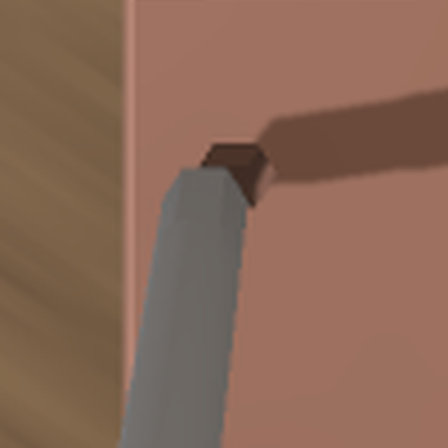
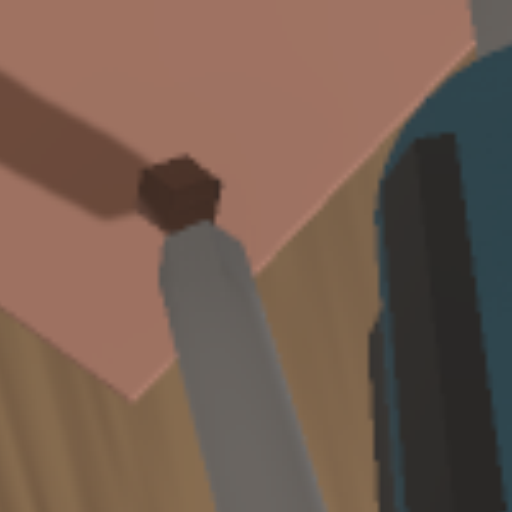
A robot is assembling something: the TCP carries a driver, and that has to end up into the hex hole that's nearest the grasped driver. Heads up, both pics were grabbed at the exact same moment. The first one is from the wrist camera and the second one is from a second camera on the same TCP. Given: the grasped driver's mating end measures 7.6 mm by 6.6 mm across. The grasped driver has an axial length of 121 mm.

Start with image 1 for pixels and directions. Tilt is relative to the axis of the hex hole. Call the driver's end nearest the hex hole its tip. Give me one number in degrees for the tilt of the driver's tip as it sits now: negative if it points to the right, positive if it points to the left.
-8°
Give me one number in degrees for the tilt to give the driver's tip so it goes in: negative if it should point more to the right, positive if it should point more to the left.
+8°
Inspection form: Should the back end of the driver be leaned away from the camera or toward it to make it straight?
The back end should be leaned 3° toward the camera.
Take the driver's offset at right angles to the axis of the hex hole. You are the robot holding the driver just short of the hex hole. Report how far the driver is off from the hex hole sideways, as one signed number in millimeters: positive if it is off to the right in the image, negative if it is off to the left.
-3 mm
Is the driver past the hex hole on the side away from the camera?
No
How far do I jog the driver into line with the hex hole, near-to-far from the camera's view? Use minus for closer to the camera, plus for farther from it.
+1 mm
